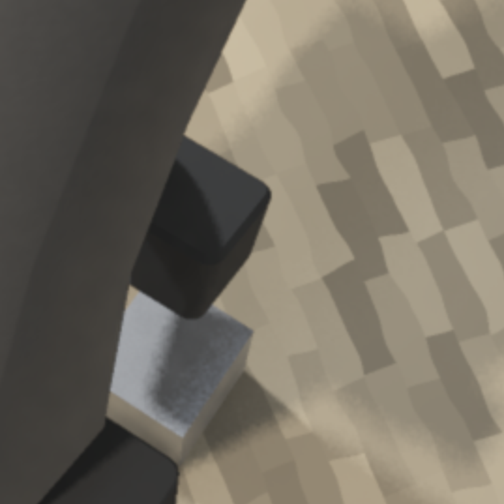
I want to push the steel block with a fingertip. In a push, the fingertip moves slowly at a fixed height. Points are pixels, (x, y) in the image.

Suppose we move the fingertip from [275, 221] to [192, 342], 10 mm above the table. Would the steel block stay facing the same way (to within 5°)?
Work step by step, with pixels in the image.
In the image, it goes mostly down.
The center of mass is at [167, 371]. Projected to the push's height, it's at [167, 381].
The push's line passes through the center of mass.
Pushing down, through the center of mass, slides it with almost no turn.
Answer: Yes.
